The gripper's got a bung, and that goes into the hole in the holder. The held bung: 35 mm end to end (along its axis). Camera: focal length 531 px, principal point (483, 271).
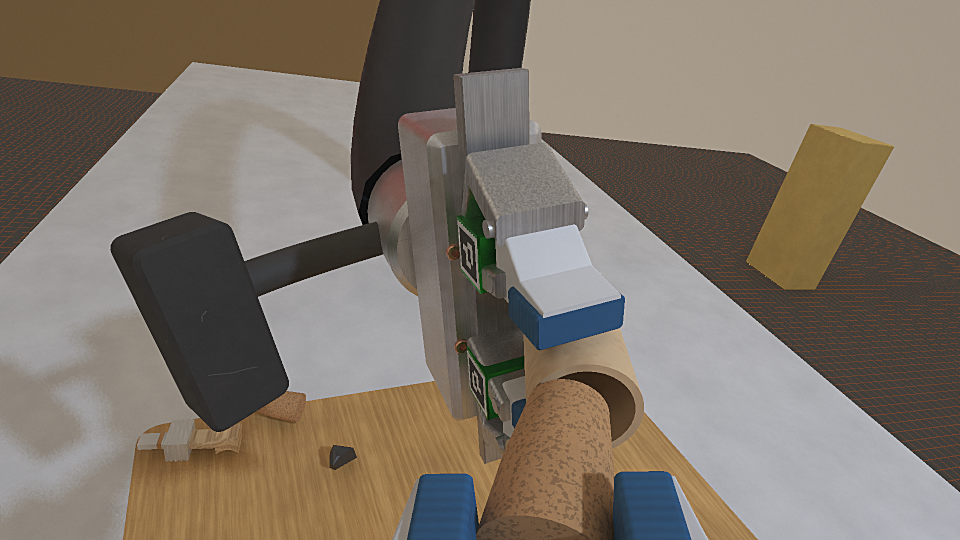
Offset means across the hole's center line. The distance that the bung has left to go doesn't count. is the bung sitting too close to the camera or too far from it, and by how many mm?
too close to the camera, 3.2 mm
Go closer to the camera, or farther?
Farther.
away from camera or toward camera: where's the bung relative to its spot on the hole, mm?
toward camera, 3.2 mm
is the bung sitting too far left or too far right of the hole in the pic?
too far left
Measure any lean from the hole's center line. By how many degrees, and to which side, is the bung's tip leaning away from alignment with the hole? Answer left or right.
13 degrees, right
